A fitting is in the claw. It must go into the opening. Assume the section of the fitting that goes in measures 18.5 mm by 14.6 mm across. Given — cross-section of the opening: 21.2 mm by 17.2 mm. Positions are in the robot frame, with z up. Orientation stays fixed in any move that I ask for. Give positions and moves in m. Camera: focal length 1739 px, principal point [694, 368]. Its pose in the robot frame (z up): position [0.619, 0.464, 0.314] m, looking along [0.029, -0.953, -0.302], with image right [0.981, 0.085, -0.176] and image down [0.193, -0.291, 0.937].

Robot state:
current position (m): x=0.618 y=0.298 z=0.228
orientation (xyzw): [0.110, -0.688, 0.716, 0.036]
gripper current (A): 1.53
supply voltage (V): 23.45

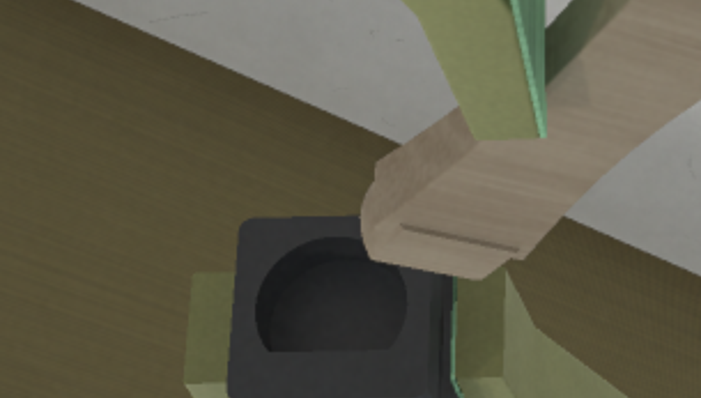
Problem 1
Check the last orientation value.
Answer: [0.110, -0.688, 0.716, 0.036]

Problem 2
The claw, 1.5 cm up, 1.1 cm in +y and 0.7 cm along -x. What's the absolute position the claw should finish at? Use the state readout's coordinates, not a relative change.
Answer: x=0.611 y=0.309 z=0.243
